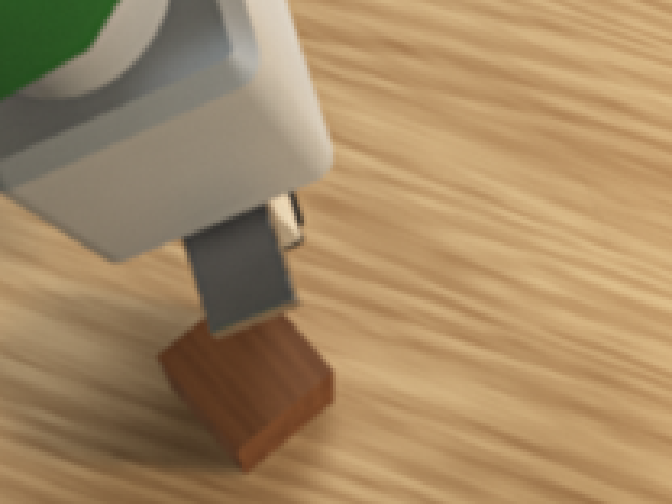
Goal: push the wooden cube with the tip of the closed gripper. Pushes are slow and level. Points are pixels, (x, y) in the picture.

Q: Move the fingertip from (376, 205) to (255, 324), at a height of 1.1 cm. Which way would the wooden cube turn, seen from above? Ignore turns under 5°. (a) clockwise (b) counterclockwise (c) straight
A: b
